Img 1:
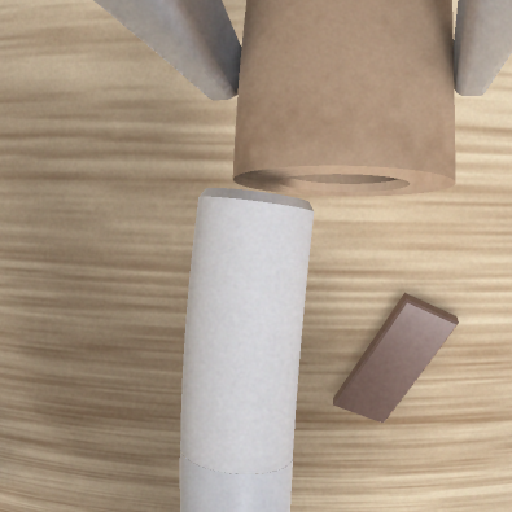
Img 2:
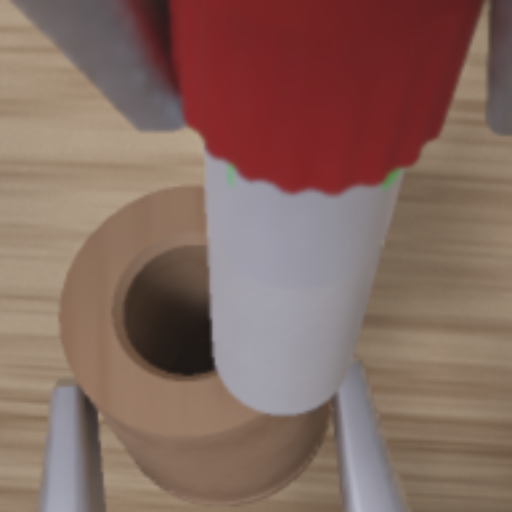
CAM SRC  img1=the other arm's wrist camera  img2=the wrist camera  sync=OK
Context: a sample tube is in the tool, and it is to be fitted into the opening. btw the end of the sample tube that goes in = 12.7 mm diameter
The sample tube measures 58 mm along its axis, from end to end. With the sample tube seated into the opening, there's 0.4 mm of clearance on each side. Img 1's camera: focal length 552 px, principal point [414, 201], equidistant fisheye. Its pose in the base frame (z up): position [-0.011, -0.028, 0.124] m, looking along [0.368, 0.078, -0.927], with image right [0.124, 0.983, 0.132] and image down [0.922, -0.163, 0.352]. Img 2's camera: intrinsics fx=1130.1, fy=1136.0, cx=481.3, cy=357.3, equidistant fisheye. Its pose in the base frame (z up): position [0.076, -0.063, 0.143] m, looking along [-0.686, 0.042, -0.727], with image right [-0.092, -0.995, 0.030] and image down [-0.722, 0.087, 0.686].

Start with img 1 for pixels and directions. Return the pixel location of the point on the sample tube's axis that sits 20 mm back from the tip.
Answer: [240, 378]
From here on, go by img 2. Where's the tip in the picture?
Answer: [282, 352]
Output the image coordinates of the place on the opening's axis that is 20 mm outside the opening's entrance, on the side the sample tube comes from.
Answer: [156, 207]
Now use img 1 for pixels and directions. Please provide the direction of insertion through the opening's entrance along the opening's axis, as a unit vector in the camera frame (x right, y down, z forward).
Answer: [0.00, -0.99, 0.10]
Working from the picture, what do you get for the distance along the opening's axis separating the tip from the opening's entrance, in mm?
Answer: 2 mm
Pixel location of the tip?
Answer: [257, 196]
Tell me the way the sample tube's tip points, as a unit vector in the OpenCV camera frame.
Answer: [0.10, -0.99, 0.11]
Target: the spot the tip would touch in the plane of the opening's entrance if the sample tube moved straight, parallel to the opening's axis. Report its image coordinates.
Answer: [258, 176]
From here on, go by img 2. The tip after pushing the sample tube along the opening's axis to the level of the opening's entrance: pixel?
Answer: [284, 360]
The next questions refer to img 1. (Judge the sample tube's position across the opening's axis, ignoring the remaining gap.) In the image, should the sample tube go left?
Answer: No
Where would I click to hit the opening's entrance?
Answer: [344, 183]
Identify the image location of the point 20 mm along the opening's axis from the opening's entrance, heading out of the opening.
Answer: [343, 354]
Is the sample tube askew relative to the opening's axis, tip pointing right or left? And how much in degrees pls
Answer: right, 6°
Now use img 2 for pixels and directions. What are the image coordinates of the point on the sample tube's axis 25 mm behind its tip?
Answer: [295, 228]
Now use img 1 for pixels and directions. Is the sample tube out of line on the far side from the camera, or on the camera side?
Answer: On the camera side, 5 mm.
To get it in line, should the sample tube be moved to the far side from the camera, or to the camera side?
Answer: To the far side from the camera, 5 mm.
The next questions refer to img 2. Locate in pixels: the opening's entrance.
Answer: [189, 304]
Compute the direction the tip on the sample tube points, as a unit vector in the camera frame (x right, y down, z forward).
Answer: [-0.20, 0.35, 0.92]
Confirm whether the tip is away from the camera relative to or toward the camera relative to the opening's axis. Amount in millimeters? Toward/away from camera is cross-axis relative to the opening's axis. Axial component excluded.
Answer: toward, 8 mm
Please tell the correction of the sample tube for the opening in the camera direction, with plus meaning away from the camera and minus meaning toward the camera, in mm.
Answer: +8 mm
